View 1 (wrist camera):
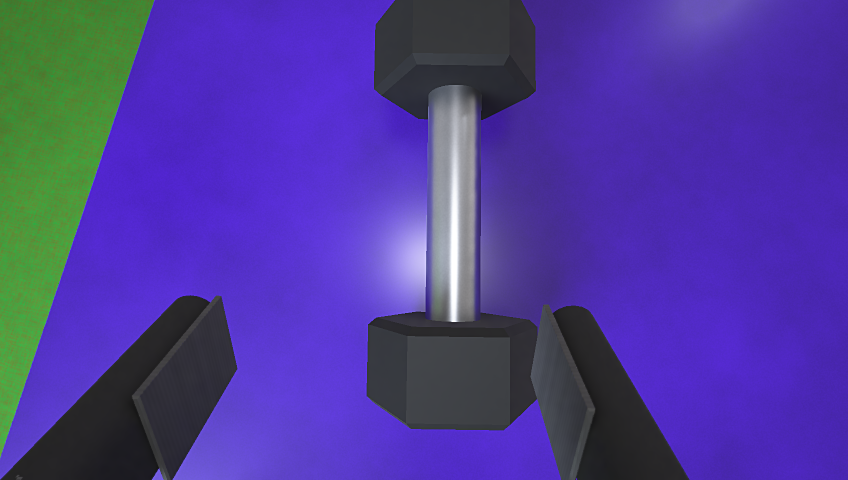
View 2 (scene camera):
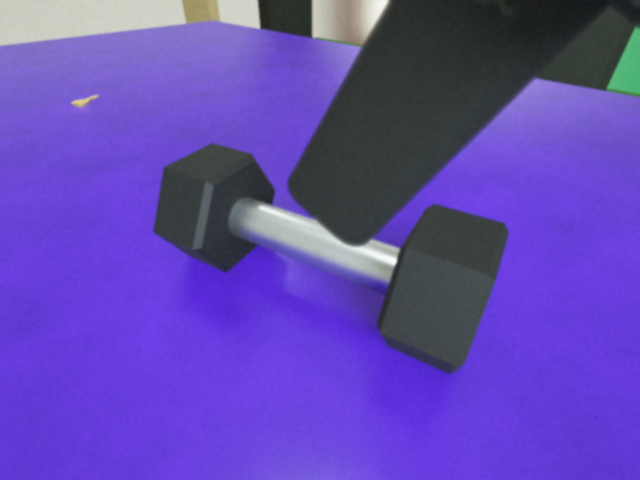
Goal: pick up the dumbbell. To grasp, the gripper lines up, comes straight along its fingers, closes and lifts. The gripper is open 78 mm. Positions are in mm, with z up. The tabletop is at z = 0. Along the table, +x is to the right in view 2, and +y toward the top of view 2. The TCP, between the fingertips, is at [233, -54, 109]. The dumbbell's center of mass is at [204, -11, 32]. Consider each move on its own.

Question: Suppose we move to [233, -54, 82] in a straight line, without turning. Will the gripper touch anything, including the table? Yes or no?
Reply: No

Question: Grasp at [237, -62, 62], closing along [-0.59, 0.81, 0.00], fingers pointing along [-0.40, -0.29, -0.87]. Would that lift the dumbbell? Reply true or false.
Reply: false
